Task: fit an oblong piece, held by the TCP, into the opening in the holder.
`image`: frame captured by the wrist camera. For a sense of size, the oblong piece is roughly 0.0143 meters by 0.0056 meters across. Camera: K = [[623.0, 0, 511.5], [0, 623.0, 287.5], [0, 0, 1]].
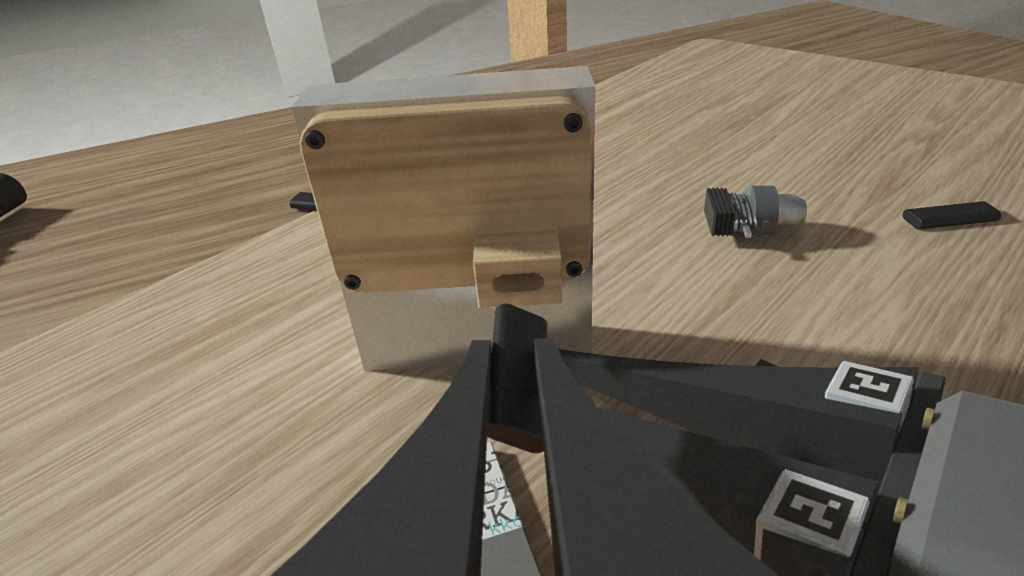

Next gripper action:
Tilt the oblong piece's rear end 3° to the right, pivoting on its tip. Roll it 29° anticlockwise, as seen from its rear end. Shift the oblong piece 7.3 mm away from the viewer. Then slide it straight in.

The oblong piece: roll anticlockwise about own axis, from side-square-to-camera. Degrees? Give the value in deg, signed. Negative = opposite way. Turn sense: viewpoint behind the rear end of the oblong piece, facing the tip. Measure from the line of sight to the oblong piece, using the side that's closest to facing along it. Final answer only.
-24

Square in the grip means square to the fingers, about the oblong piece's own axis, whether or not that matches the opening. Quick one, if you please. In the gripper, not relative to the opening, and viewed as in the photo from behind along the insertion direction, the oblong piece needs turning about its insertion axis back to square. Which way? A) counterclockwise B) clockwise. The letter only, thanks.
A

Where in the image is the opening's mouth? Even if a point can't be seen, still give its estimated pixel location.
[518, 284]

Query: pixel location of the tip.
[521, 317]

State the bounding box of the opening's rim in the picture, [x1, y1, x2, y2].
[493, 274, 544, 293]

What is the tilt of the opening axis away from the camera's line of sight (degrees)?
35°

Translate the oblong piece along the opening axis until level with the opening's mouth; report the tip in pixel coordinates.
[519, 263]
